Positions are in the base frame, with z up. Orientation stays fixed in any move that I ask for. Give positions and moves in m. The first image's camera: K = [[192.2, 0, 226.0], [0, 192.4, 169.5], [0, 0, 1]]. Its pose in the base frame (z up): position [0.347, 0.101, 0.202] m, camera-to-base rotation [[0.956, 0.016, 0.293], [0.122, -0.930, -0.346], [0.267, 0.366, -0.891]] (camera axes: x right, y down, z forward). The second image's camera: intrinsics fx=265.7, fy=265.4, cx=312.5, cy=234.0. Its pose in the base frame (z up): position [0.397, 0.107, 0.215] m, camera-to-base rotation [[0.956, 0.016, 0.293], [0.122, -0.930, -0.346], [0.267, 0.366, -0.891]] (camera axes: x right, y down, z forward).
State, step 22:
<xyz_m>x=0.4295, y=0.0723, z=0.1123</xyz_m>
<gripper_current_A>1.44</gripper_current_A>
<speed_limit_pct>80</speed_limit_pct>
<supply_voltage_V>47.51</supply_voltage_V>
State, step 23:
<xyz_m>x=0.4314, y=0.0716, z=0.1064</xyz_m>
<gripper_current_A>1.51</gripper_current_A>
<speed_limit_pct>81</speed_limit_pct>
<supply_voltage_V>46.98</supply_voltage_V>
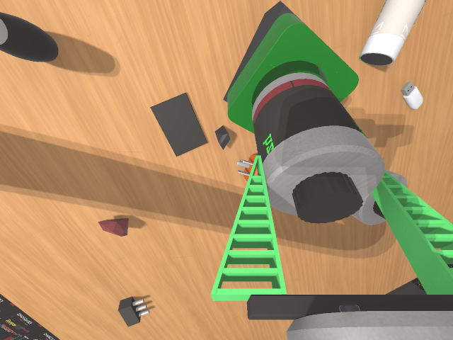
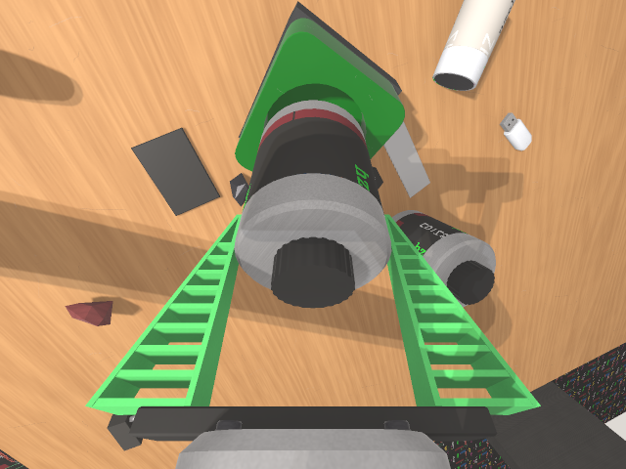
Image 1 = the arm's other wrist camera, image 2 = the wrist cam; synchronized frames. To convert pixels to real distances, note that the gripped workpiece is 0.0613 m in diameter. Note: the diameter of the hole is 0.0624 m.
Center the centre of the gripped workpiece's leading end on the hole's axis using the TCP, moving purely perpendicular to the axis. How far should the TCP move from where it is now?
x=0.0004, y=0.0024, z=0.0014
